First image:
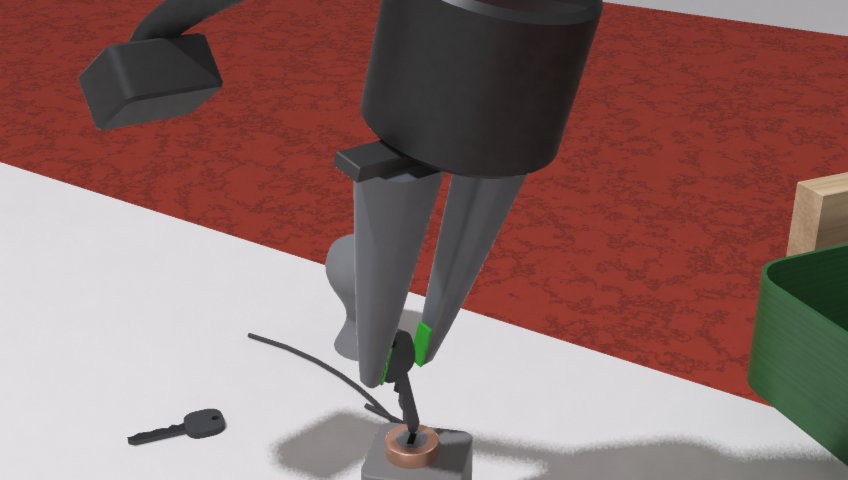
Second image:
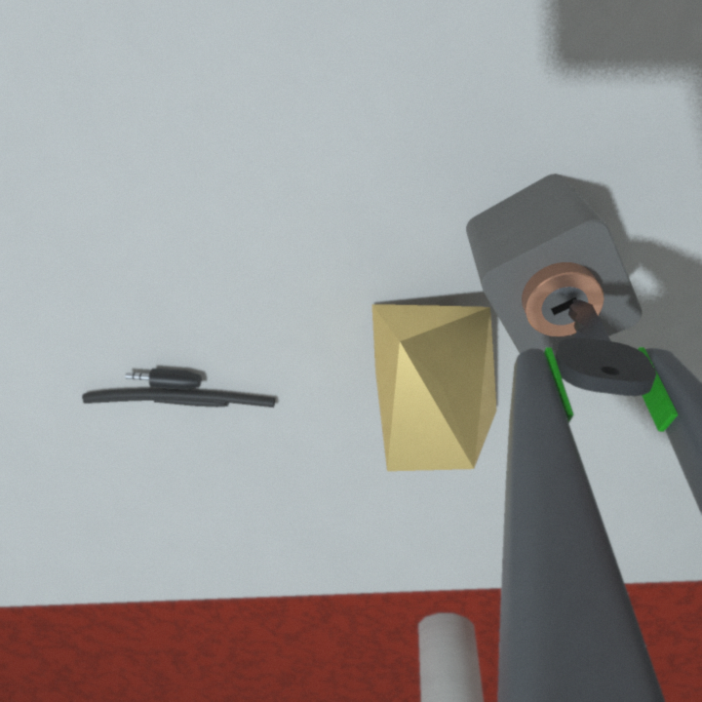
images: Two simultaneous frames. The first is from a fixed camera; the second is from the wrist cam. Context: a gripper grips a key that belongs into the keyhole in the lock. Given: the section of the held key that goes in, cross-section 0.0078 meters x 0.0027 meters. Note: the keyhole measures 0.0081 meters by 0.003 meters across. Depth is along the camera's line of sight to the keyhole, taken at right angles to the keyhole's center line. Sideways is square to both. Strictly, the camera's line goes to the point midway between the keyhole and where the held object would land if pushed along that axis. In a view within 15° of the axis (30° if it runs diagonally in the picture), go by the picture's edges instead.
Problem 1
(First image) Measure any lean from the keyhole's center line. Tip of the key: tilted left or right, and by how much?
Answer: Right by 11°

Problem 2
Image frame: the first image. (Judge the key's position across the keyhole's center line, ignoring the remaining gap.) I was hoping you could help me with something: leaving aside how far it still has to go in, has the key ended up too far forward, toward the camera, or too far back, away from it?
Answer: back

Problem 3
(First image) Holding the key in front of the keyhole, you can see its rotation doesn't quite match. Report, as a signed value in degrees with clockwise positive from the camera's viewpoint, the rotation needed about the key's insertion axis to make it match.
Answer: -33 degrees

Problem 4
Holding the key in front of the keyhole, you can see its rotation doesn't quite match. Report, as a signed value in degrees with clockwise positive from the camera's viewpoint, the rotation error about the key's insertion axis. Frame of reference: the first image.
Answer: +33 degrees
